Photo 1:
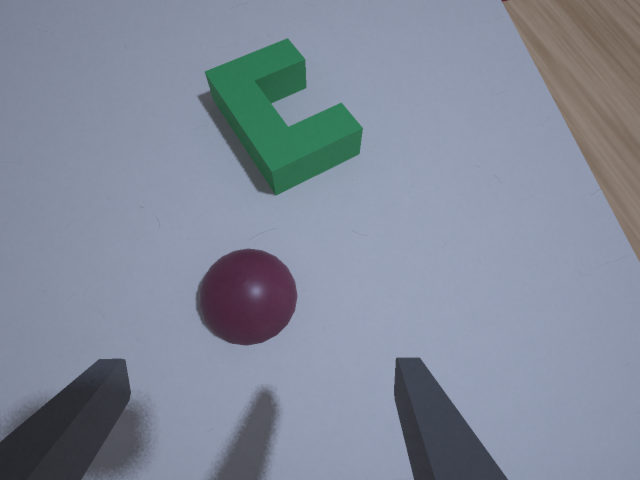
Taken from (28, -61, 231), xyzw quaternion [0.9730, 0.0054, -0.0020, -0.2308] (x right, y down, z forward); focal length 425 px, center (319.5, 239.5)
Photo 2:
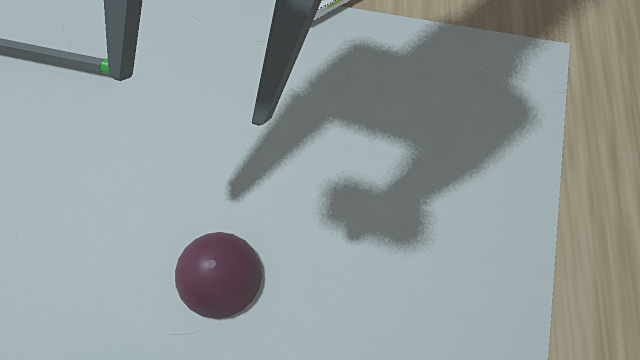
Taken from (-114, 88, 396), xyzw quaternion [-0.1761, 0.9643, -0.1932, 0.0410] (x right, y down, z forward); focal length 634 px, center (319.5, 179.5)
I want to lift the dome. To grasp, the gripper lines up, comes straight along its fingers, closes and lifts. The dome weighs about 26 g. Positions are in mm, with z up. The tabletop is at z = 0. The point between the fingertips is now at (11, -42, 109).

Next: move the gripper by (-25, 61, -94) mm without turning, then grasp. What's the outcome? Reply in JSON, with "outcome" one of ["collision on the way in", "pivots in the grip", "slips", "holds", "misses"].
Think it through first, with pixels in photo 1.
Open fingertips: (176, 287) and (313, 286)
Their height above the table: 15 mm
Way in: clear.
The fingers overlap it by 17 mm from their tips.
Width at the pads: 49 mm
Once gripped, the pads press on it about 25° from head-on.
Weight: about 26 g
Center of mass: (246, 290)
The pads can hold that.
Answer: {"outcome": "holds"}
